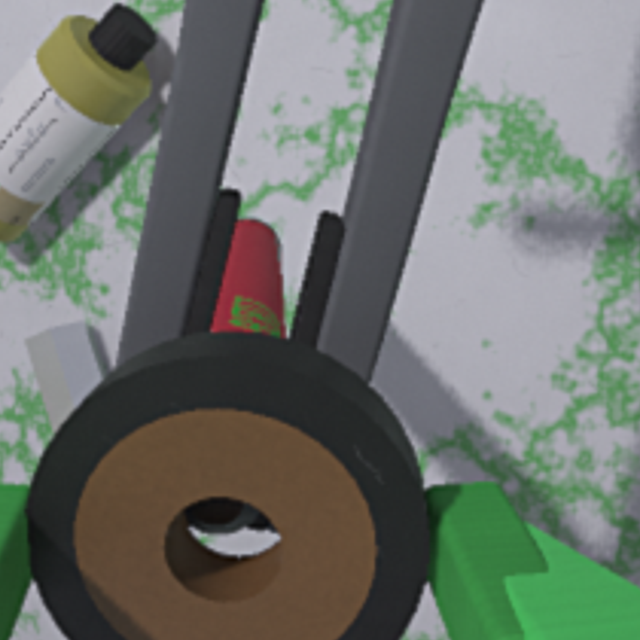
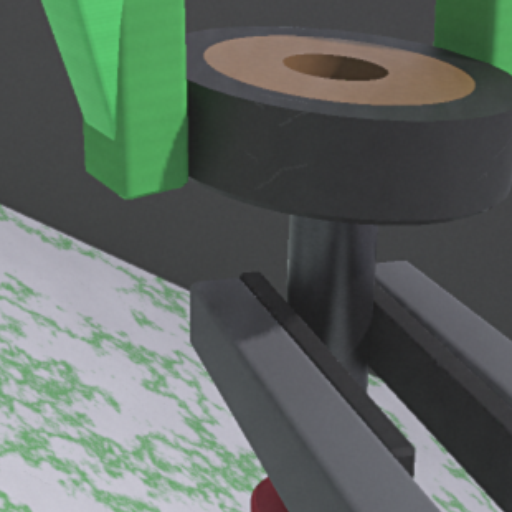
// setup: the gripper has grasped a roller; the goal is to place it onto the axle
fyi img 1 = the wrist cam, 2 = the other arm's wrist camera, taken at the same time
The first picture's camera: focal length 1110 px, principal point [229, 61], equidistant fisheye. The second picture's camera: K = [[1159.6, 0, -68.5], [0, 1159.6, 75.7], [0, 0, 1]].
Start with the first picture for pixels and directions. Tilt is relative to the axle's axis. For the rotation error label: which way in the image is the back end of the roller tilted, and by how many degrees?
Left, 5°

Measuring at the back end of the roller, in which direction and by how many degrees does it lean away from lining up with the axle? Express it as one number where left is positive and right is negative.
+5°

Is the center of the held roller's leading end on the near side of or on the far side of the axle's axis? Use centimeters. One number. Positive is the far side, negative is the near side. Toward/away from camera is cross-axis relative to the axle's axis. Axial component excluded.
-0.04

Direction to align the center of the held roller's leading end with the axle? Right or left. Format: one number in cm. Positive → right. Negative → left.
-0.19
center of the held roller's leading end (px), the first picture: [236, 507]
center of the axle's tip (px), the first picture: [216, 501]
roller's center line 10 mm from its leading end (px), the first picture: [222, 550]
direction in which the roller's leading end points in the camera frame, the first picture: [0.12, 0.01, 0.99]
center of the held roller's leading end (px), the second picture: [322, 161]
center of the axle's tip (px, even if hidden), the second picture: [335, 174]
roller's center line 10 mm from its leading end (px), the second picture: [335, 66]
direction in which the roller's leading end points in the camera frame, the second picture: [-0.03, 0.96, 0.27]
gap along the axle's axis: 0.19 cm
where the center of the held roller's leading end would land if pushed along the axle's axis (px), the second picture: [321, 178]
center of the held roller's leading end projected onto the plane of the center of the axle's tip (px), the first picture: [237, 499]

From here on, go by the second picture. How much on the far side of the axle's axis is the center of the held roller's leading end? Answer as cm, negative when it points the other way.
-0.14

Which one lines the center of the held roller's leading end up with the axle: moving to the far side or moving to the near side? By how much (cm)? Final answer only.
far side, 0.14 cm
